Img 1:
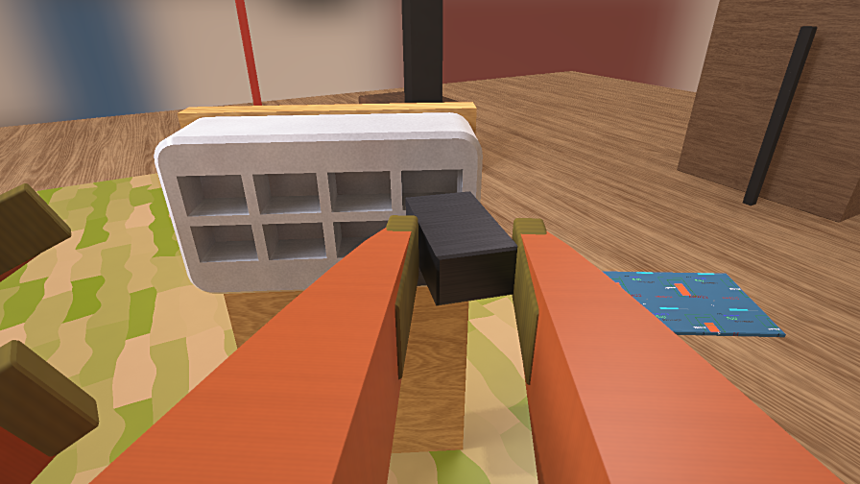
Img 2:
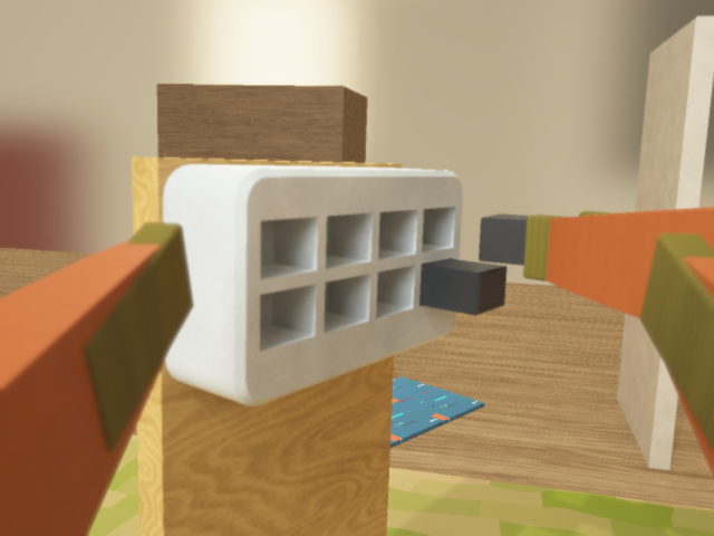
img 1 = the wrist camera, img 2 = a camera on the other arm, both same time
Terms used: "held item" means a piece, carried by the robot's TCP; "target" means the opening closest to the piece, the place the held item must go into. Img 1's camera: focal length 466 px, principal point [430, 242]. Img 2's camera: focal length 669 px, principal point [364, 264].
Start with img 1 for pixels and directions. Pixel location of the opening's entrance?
[432, 190]

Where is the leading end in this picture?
[437, 214]

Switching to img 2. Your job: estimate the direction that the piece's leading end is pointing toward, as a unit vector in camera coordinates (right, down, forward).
[-0.89, -0.10, 0.44]

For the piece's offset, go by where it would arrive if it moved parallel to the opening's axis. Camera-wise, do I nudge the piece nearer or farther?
nearer

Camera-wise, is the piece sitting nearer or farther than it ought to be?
farther

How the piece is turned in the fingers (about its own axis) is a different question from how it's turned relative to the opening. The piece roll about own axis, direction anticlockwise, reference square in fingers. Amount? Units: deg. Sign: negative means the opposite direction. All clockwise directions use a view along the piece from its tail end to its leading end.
0.0

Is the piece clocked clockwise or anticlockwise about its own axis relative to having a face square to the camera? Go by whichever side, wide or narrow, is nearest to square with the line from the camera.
anticlockwise

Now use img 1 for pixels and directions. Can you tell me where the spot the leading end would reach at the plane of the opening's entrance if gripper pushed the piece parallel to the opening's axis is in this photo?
[433, 192]

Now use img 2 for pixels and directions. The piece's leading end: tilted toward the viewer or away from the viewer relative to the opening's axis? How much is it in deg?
toward, 10.4 degrees

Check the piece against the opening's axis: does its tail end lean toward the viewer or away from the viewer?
away

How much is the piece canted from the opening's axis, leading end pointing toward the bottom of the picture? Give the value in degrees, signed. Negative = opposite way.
+1.4

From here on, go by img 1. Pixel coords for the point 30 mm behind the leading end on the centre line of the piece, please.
[467, 261]

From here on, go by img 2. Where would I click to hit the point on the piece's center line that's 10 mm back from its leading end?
[518, 238]

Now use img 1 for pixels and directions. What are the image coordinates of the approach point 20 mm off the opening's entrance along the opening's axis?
[436, 214]

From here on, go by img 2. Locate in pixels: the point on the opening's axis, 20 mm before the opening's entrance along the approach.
[491, 234]

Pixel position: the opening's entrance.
[439, 229]

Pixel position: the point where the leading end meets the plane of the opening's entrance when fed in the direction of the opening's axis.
[439, 231]

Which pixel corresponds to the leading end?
[488, 236]

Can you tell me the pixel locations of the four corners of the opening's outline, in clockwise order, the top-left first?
[423, 208], [455, 206], [453, 247], [421, 252]
